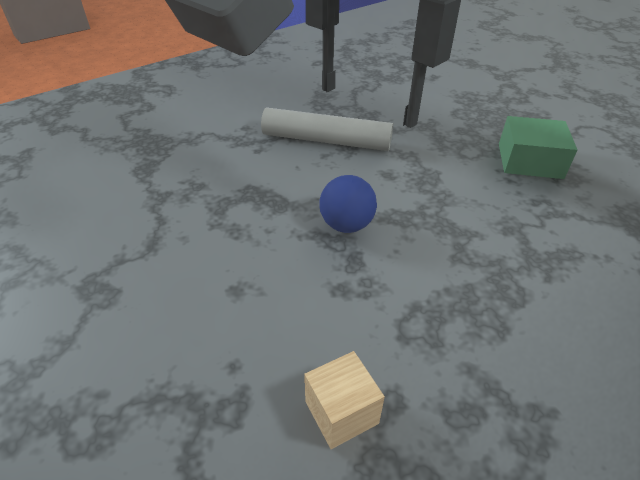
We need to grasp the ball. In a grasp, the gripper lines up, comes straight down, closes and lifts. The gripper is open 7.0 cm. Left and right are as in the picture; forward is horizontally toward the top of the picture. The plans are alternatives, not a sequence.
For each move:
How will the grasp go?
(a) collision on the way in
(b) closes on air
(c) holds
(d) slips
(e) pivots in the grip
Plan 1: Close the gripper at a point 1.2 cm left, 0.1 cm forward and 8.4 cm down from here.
c
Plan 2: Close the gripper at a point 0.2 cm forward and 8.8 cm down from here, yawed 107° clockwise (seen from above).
c
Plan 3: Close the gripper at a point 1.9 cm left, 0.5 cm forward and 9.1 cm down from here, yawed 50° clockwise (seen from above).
c
